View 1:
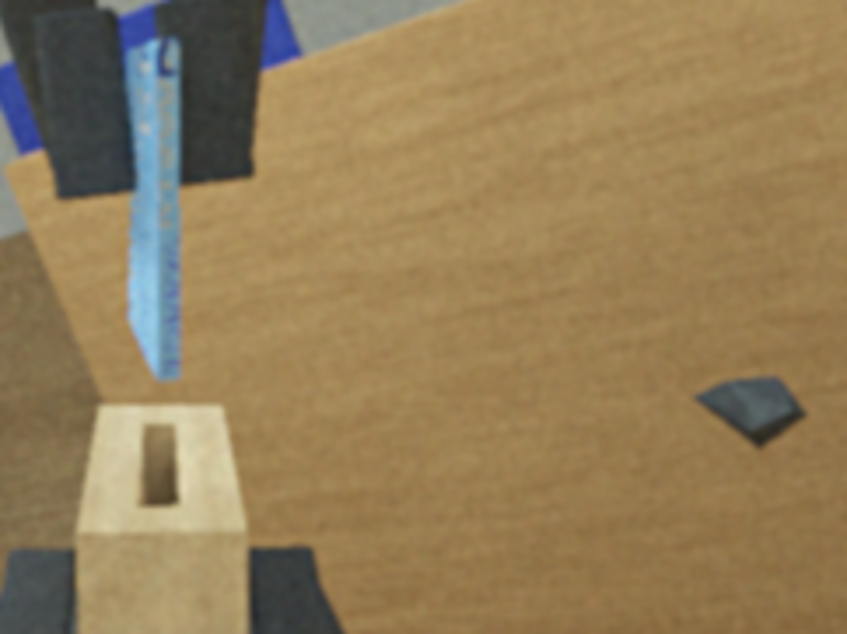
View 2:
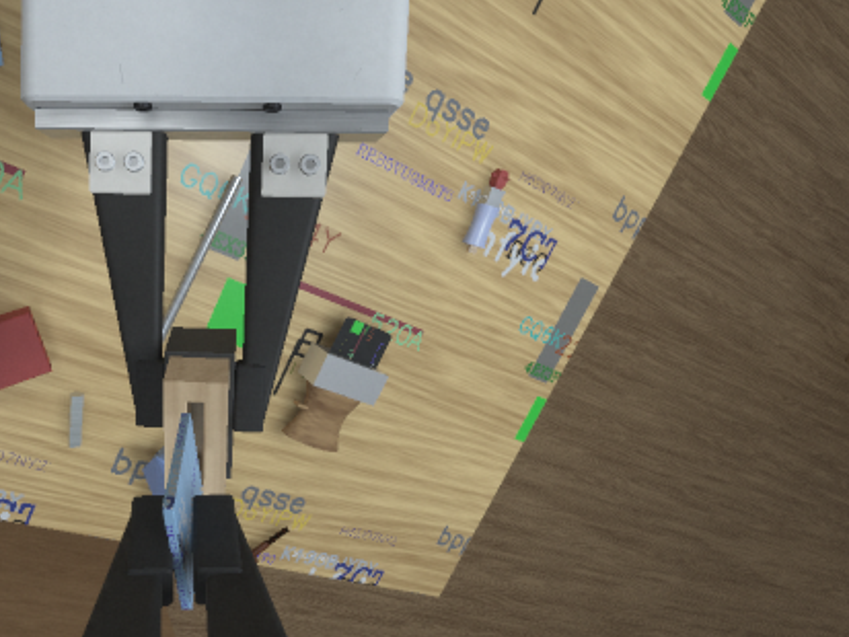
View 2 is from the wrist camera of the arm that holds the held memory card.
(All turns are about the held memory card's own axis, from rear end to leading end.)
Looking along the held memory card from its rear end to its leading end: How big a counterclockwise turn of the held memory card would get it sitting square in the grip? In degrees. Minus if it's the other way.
-7.8
